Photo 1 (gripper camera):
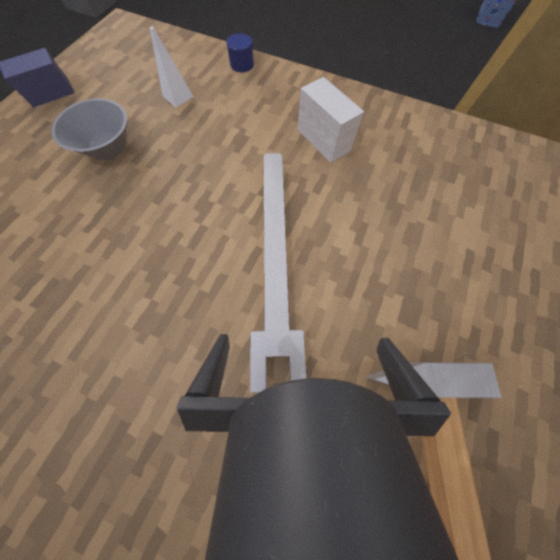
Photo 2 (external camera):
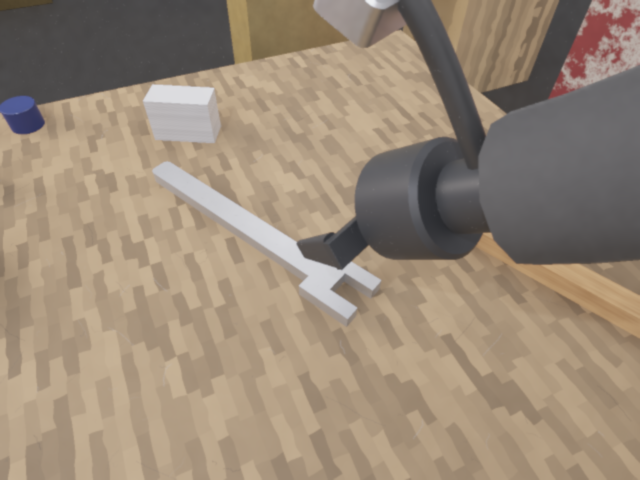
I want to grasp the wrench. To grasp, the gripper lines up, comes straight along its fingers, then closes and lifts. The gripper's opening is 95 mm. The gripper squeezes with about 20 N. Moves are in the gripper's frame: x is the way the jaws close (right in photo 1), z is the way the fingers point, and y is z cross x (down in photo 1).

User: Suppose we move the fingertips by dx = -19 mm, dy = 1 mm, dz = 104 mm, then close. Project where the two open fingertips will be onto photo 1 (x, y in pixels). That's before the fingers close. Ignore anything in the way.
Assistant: (231, 265) and (323, 267)

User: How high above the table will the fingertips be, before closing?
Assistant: 11 mm

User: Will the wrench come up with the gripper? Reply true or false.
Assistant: true

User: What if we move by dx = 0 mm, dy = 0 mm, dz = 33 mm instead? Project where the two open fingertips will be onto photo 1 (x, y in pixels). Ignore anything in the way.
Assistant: (237, 309) and (362, 311)

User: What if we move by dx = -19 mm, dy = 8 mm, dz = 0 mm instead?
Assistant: (201, 349) and (345, 352)

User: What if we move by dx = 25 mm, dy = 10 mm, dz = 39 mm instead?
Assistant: (270, 314) and (388, 317)

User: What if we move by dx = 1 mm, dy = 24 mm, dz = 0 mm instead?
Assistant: (233, 365) and (371, 368)

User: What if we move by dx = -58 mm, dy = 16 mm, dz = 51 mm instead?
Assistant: (175, 308) and (285, 310)

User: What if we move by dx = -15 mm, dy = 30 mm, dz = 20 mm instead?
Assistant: (218, 348) and (340, 351)

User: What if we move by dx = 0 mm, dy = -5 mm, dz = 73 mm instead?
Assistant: (244, 276) and (350, 278)

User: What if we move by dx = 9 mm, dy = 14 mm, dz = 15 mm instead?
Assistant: (247, 340) and (377, 342)
